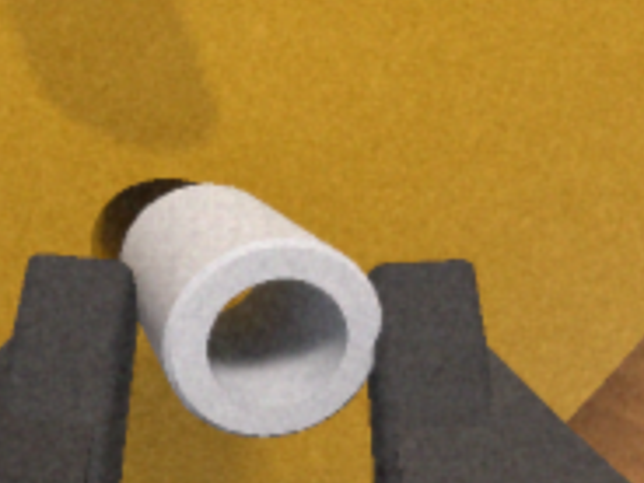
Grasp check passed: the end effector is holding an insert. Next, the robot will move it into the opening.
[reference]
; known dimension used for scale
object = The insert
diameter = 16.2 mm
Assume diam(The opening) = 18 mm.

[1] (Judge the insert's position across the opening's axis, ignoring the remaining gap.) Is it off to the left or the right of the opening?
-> right
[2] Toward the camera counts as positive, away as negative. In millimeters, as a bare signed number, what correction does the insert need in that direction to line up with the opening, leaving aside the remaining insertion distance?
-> -5
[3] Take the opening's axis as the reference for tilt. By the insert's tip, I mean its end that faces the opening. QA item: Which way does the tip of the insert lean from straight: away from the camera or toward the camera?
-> The tip leans 14.9° away from the camera.
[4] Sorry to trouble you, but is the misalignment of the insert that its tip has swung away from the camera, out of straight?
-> Yes
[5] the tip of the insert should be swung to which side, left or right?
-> right
